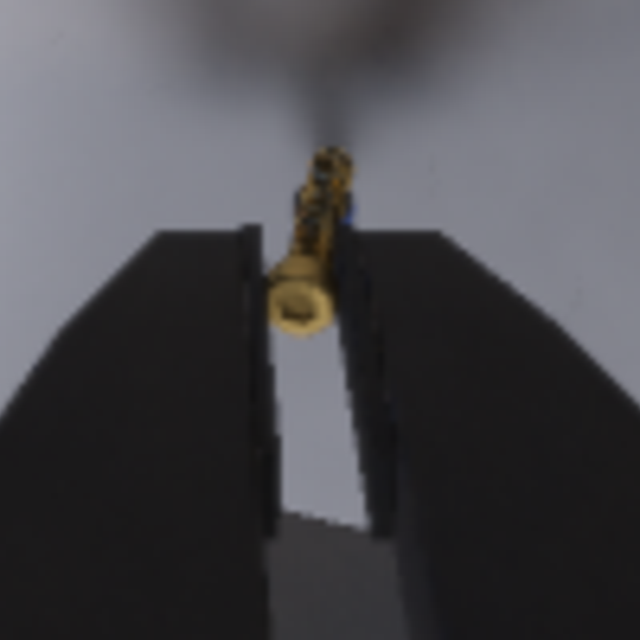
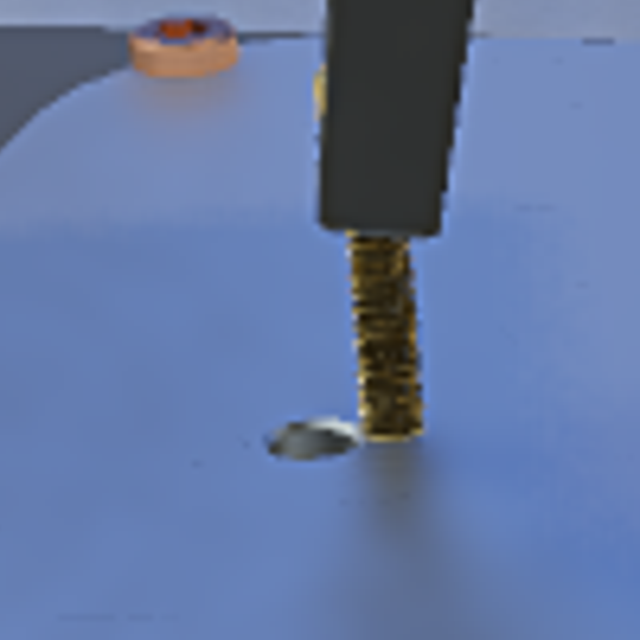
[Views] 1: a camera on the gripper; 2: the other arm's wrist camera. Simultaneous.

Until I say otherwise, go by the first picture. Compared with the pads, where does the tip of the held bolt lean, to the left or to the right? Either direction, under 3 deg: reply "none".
right

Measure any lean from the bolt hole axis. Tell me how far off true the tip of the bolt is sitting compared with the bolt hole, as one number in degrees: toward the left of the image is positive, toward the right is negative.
-7°

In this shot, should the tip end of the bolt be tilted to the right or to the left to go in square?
It should be tilted to the left.

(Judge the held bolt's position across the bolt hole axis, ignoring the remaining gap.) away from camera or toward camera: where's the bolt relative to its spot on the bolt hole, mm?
toward camera, 4 mm

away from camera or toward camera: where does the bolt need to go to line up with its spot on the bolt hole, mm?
away from camera, 4 mm
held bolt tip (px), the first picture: [333, 165]
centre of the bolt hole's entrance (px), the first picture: [322, 207]
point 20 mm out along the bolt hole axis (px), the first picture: [320, 391]
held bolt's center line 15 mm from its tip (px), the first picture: [301, 294]
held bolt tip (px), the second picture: [393, 432]
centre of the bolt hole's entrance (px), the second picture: [312, 439]
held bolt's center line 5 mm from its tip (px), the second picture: [385, 323]
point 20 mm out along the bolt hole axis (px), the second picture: [274, 4]
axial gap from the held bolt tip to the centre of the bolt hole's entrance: 0.000 m
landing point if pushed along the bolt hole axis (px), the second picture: [393, 439]
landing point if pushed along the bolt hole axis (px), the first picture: [333, 162]

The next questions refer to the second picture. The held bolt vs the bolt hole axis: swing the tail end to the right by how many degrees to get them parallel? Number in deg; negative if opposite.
0
